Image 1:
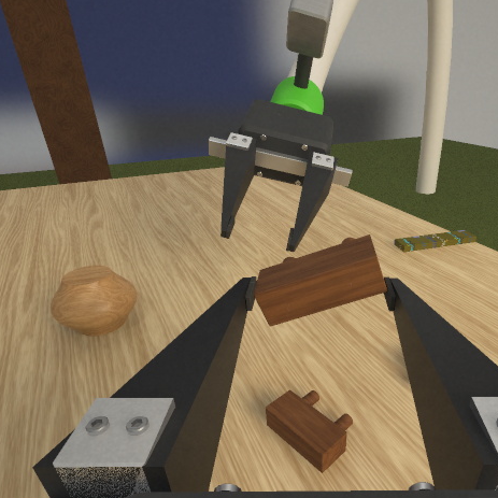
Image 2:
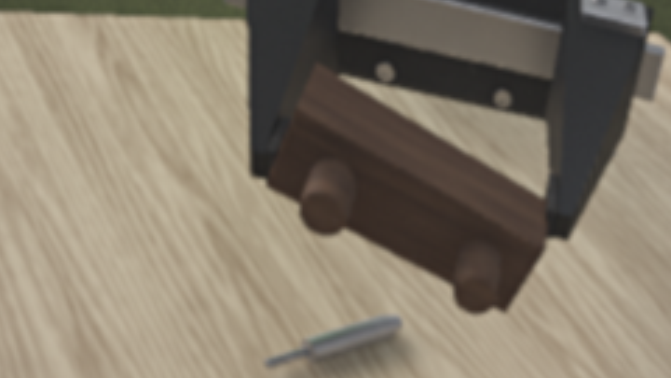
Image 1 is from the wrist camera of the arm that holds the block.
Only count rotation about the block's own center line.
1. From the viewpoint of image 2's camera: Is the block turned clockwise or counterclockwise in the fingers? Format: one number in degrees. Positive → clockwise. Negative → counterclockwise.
20
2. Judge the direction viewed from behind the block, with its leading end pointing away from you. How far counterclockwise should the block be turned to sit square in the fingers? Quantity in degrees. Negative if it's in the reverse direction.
-20
